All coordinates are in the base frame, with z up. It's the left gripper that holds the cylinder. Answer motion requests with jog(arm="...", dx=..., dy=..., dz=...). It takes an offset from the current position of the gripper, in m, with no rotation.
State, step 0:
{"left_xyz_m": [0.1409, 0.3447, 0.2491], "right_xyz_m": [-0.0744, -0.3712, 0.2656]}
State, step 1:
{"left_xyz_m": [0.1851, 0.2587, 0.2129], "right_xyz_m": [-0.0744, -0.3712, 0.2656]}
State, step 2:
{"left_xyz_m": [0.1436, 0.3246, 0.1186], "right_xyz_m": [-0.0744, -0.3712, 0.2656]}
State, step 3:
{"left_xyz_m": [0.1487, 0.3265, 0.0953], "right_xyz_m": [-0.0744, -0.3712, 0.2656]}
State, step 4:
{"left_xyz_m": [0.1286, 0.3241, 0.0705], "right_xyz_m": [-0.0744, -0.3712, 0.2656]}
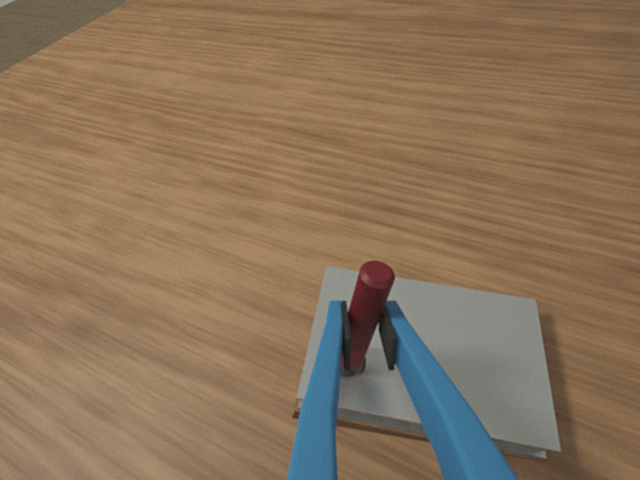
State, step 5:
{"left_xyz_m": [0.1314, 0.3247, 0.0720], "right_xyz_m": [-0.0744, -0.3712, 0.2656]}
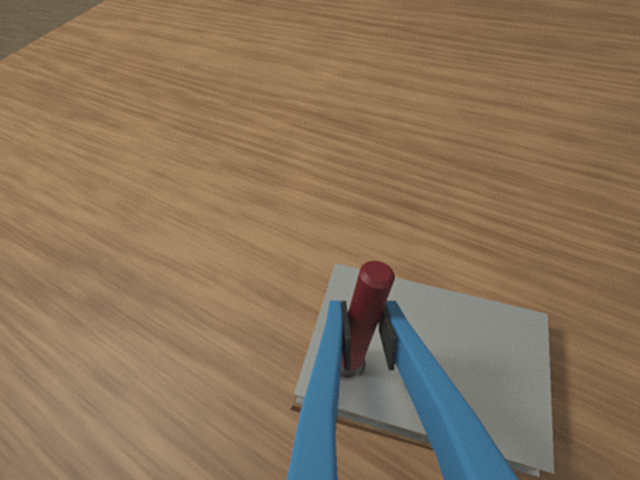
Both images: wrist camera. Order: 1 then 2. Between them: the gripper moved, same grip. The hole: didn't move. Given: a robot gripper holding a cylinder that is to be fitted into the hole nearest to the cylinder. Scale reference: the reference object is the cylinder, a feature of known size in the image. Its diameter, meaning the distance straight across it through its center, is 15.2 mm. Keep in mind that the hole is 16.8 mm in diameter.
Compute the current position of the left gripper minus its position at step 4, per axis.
[0.0028, 0.0006, 0.0015]
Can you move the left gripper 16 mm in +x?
jog(arm="left", dx=0.0160, dy=0.0000, dz=0.0000)
